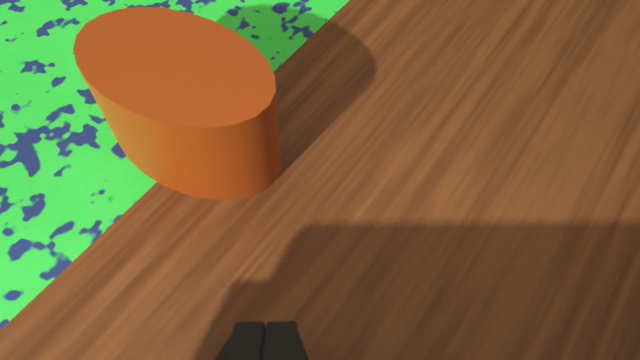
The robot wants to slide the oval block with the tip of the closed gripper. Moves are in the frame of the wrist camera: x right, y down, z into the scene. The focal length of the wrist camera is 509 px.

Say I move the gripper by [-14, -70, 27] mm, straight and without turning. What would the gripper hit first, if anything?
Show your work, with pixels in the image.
Path of the gripper's tip: [266, 334] to [228, 79]
Height above the table: 15 mm to 29 mm
After 48 mm, a finger hits the oval block at [217, 153].
Answer: The oval block

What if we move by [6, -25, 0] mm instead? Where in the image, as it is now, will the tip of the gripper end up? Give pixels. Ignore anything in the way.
[291, 234]
